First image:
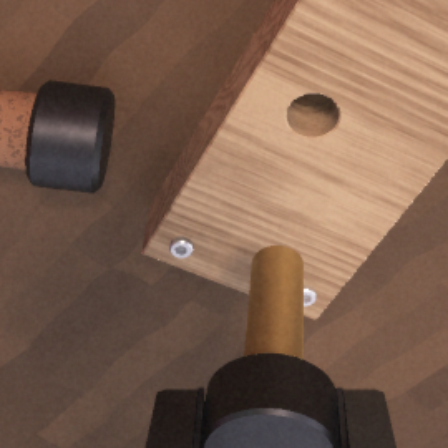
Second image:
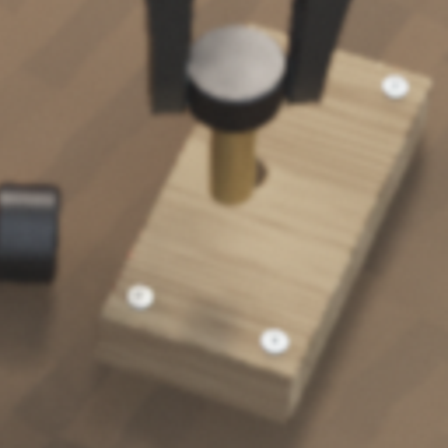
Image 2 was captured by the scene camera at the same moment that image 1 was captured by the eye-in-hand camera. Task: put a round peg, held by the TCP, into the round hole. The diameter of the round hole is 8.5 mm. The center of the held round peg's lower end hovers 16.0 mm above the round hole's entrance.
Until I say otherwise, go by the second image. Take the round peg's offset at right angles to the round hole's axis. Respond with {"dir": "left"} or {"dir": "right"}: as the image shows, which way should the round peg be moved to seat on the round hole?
{"dir": "right"}
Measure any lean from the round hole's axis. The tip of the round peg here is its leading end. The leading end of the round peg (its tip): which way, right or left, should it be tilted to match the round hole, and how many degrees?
Left, 3°
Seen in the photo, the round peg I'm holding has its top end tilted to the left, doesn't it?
Yes
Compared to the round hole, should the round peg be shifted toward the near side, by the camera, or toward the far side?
Toward the far side, 18 mm.
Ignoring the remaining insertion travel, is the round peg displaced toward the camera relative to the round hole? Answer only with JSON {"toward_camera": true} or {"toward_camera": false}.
{"toward_camera": true}
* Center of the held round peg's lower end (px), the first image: (277, 264)
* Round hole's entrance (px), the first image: (312, 116)
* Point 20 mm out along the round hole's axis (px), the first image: (319, 196)
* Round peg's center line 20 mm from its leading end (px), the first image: (272, 370)
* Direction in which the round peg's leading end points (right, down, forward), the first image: [0.04, -0.53, 0.85]
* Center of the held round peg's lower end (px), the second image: (231, 188)
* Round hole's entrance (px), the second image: (243, 172)
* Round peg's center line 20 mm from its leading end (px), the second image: (233, 112)
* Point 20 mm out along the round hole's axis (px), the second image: (251, 98)
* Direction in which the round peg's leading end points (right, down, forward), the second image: [0.07, 0.58, 0.81]
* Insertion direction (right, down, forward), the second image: [0.03, 0.59, 0.81]
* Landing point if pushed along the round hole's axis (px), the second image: (225, 246)
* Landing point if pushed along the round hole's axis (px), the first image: (276, 198)
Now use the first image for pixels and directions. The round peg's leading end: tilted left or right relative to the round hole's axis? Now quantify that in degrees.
3 degrees right
